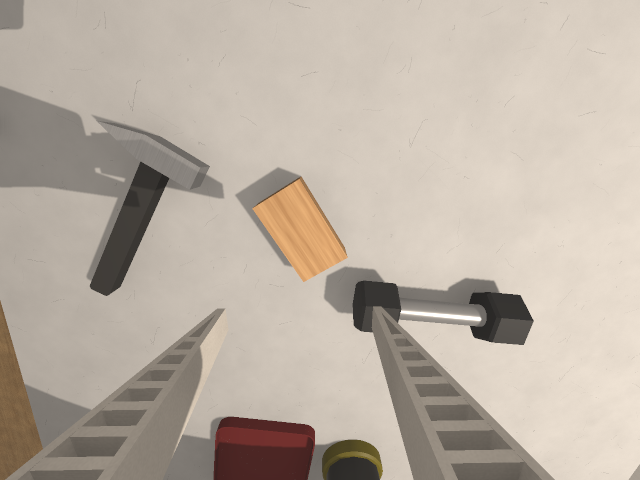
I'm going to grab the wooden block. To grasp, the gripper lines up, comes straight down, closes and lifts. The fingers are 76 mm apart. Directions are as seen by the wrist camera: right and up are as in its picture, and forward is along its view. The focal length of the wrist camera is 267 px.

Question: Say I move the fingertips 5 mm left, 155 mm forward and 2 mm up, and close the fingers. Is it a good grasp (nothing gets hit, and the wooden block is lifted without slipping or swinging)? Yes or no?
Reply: No

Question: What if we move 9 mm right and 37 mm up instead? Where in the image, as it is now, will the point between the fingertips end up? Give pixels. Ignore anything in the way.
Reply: (316, 248)

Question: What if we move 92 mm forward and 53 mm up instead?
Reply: (307, 226)

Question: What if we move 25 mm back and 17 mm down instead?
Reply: (295, 375)

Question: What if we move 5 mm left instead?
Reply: (290, 317)
